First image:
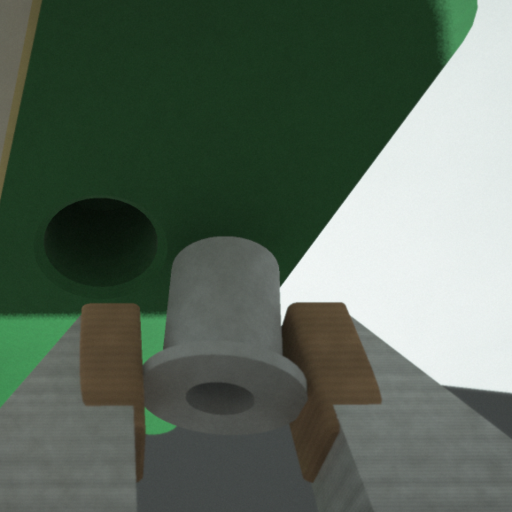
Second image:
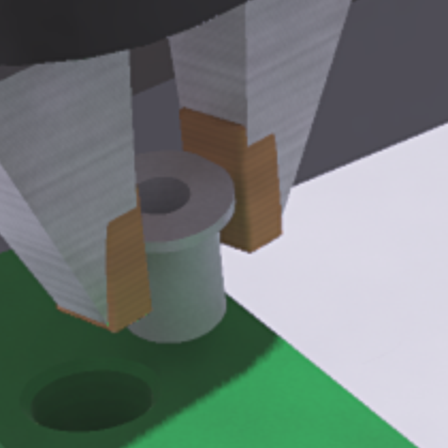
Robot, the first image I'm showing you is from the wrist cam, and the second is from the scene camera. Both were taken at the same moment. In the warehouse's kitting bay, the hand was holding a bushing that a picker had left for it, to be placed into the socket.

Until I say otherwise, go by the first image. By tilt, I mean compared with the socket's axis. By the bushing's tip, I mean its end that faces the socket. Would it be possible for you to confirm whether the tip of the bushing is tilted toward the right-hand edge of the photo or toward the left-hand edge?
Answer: It is tilted toward the right-hand edge.

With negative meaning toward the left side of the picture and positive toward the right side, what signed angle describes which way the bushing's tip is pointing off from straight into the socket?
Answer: +9°

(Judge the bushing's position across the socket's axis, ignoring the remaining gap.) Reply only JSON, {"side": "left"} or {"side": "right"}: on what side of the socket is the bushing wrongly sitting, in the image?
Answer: {"side": "right"}

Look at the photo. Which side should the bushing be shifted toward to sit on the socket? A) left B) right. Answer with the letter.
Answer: A

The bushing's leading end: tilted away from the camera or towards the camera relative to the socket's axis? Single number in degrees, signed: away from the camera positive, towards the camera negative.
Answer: -7

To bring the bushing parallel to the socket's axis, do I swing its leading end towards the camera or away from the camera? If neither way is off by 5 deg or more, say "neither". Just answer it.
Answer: away
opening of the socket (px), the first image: [100, 251]
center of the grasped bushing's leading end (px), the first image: [224, 273]
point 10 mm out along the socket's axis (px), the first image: [99, 293]
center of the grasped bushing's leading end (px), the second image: [173, 307]
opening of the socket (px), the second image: [90, 393]
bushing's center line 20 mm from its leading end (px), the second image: [161, 207]
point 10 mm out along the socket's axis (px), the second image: [83, 337]
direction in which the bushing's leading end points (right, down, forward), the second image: [0.08, 0.70, 0.71]
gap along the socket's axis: 5.9 mm
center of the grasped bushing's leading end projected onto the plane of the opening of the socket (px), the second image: [177, 340]
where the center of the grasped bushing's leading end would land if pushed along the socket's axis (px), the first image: [219, 249]
